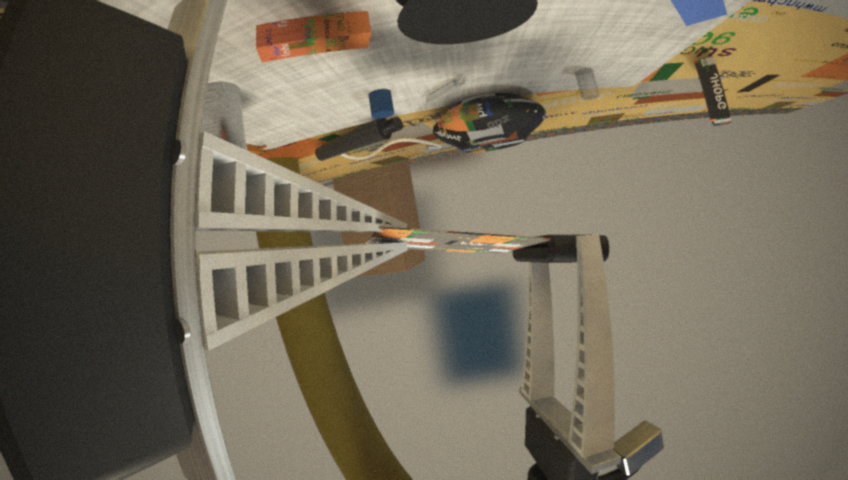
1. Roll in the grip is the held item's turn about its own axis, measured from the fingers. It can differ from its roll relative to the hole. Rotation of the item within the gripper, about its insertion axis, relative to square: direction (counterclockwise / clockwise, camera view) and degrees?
counterclockwise, 10°

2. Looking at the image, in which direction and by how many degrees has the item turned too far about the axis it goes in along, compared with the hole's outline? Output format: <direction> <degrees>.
counterclockwise 7

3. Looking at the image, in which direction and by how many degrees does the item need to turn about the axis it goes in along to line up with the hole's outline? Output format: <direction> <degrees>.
clockwise 7

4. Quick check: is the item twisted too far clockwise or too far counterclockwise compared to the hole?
counterclockwise

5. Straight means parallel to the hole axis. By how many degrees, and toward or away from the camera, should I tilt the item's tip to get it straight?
13 degrees, toward the camera.

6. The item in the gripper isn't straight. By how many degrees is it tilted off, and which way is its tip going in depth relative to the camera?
13°, tip away from the camera

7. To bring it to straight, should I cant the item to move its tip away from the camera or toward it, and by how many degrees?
Tip toward the camera, 13°

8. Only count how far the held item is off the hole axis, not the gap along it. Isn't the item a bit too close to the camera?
Yes

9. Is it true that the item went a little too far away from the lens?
No

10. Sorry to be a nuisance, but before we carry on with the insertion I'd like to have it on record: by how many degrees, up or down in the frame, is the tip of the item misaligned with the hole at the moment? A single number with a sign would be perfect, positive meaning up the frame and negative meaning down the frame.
-3°

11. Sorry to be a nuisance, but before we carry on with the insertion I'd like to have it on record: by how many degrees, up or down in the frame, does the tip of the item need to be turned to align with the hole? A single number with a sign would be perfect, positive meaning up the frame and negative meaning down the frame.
+3°

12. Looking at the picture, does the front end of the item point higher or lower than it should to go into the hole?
lower
